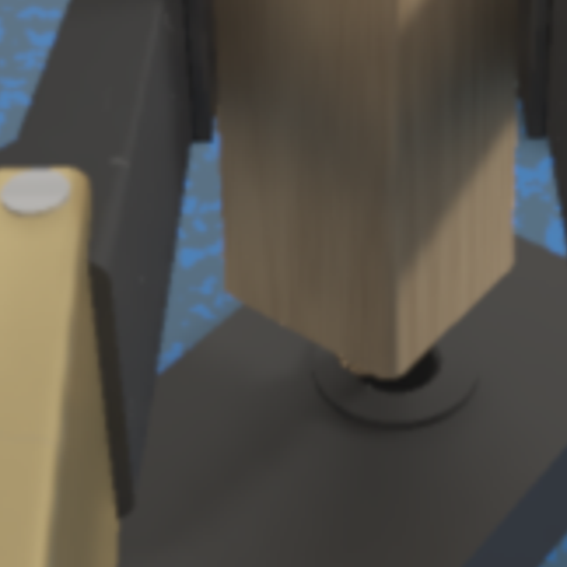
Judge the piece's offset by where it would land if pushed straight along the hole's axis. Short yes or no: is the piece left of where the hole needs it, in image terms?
Yes
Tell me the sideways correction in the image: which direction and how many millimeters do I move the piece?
Right, 3.0 mm
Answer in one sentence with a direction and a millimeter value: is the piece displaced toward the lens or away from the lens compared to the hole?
It is displaced 1.3 mm toward the lens.
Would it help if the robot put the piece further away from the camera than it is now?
Yes
